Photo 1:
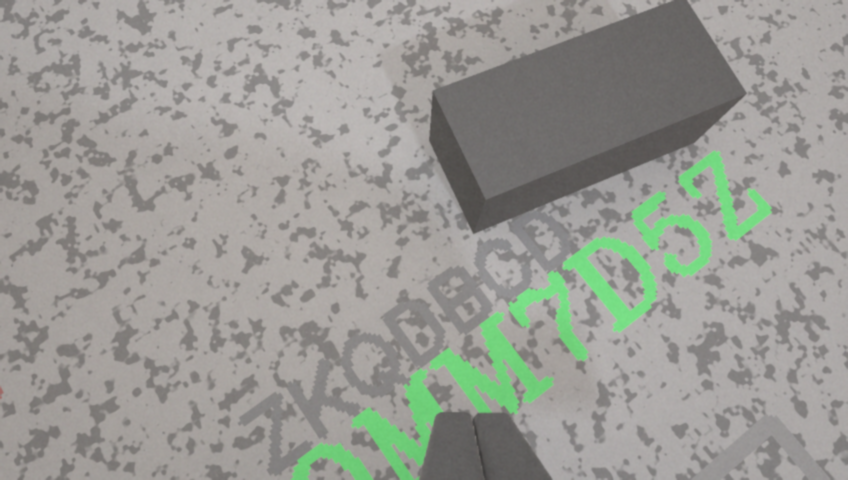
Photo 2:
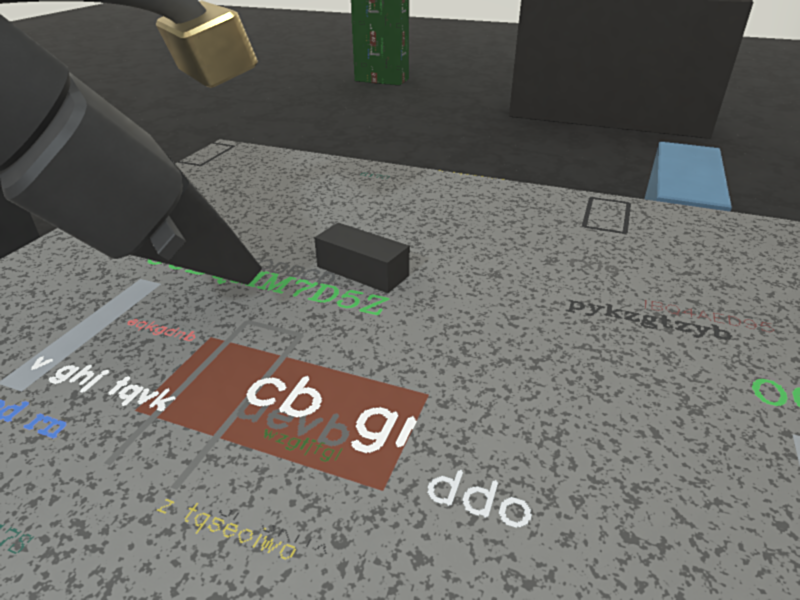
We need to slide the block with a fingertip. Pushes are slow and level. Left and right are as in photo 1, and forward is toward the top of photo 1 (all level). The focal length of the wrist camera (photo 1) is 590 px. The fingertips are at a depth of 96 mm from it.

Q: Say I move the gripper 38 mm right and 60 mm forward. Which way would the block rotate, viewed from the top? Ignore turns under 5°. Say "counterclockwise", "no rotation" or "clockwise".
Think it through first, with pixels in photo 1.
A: The push goes from (470, 439) to (662, 108).
In photo 1, it goes mostly up.
The center of mass is at (575, 119). Projected to the push's height, it's at (572, 123).
The push's line passes right of the center of mass.
Pushing up, right of the center of mass, turns it counterclockwise.
Answer: counterclockwise
